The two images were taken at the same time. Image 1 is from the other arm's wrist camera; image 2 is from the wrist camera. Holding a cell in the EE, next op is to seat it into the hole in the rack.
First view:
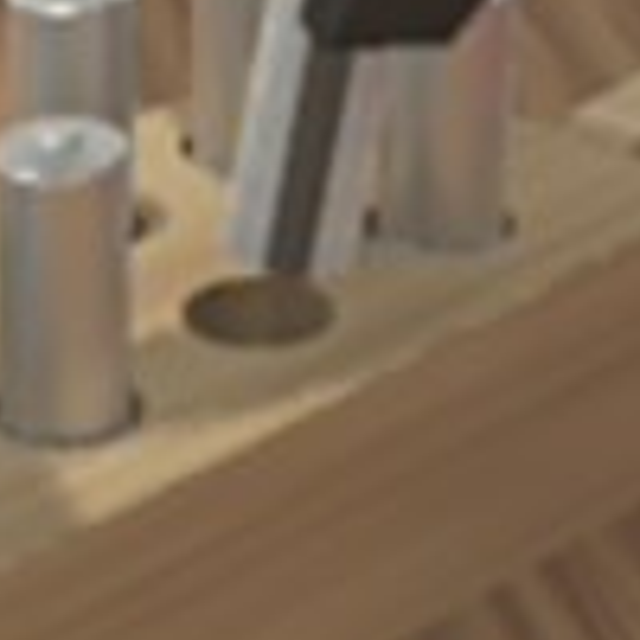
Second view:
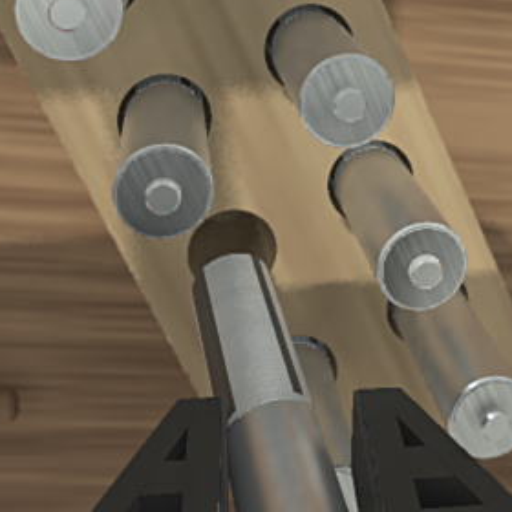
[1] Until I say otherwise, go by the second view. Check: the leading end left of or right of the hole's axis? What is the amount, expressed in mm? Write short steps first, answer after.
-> Leading end at (230, 283), hole at (232, 252)
Gap along the axis ≈ 4.6 mm
Pushed straight in, it lands at (227, 264)
Its miss has a component of 6.6 px left
Scale that way ≈ 7.28 px/mm
Offset = 6.6 / 7.28 = 0.9 mm
Answer: Left, 0.9 mm
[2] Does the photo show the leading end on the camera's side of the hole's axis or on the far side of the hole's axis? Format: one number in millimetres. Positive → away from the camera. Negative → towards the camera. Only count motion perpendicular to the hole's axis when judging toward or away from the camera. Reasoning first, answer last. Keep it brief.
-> The second view: leading end at (230, 283), hole at (232, 252)
The first view: leading end at (284, 260), hole at (258, 312)
Let g be the gap along the axis, d the offset away from the second view's camera, and s the offset to the right in the second view
s ≈ -0.9 mm
In the second view it looks 3.8 mm out along the axis: 0.49 g + 0.87 d + 0.01 s = 3.8
In the first view it looks 4.1 mm out along the axis: 0.88 g + 0.24 d + 0.42 s = 4.1
Solving: g = 4.6 mm, d = 1.8 mm
Answer: 1.8
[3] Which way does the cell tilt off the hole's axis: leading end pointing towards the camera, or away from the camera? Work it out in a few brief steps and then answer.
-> Leading end at (230, 283)
20 mm back along its center line: (267, 420)
If it were straight, that would be at (244, 387)
The difference has a component of 41.4 px away from the camera
At about 8.35 px/mm, that's 41.4 / 8.35 = 5.0 mm
Its rear end leans asin(5.0 / 20) = 14° that way, so its leading end points towards the camera
Answer: Towards
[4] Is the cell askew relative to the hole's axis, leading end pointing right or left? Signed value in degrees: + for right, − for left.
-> -5
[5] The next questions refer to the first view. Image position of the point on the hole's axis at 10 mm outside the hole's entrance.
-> (260, 200)
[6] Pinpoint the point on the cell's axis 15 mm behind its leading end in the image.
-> (321, 78)
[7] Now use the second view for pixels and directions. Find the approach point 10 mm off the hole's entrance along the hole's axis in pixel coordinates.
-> (238, 293)
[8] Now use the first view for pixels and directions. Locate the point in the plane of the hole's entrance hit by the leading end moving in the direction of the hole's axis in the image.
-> (282, 312)
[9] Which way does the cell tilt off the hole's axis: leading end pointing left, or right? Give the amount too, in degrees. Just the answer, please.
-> Left, 10°
